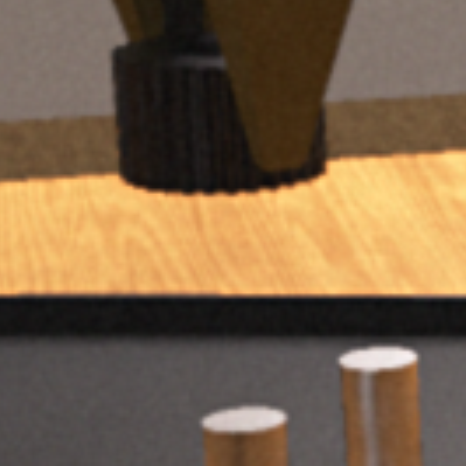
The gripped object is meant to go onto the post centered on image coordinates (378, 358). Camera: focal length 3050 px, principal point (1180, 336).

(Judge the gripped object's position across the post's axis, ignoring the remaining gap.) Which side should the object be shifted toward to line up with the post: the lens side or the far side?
the far side

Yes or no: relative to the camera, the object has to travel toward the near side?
No

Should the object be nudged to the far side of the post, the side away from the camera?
Yes

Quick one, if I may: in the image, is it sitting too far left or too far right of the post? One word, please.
left
